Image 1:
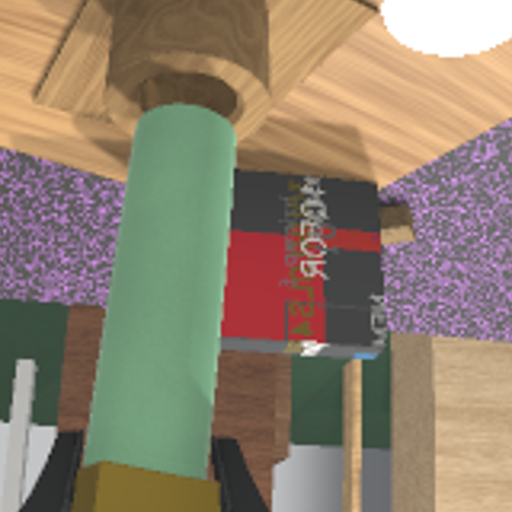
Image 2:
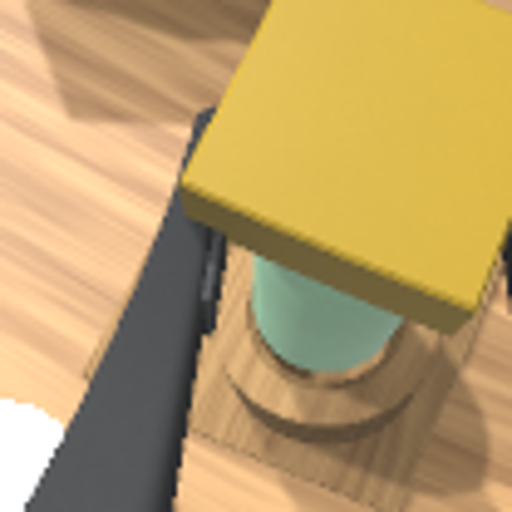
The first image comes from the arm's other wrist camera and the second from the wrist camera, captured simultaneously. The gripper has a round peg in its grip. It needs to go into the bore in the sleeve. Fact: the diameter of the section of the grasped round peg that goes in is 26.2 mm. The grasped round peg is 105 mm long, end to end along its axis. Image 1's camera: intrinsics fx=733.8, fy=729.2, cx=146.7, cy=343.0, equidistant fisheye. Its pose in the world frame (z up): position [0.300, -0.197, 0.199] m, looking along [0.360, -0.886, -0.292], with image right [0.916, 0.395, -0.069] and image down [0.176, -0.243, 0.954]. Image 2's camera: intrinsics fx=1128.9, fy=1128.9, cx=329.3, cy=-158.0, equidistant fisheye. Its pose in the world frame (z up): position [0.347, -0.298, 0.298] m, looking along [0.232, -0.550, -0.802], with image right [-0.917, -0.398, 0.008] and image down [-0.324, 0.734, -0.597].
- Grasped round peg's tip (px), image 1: (185, 135)
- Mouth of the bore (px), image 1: (186, 106)
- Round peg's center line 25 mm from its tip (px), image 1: (175, 217)
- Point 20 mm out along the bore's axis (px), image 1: (183, 170)
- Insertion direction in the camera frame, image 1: [0.07, -0.95, 0.29]
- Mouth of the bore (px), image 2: (326, 313)
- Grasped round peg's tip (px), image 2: (326, 302)
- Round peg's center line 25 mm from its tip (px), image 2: (335, 276)
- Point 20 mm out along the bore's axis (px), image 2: (327, 288)
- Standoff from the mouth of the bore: 9.5 mm
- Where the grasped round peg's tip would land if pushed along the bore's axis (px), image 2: (326, 313)
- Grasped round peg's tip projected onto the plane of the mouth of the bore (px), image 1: (187, 106)

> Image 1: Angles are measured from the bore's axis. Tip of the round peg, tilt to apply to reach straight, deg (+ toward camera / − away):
3°

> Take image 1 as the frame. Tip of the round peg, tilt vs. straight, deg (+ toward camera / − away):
-3°

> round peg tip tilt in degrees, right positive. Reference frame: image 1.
3

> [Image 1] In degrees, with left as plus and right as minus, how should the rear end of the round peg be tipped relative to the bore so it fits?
-3°

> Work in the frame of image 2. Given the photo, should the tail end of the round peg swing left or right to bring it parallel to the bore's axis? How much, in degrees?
Left, 3 degrees

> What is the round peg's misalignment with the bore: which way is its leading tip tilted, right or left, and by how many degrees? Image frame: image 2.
Left, 3 degrees
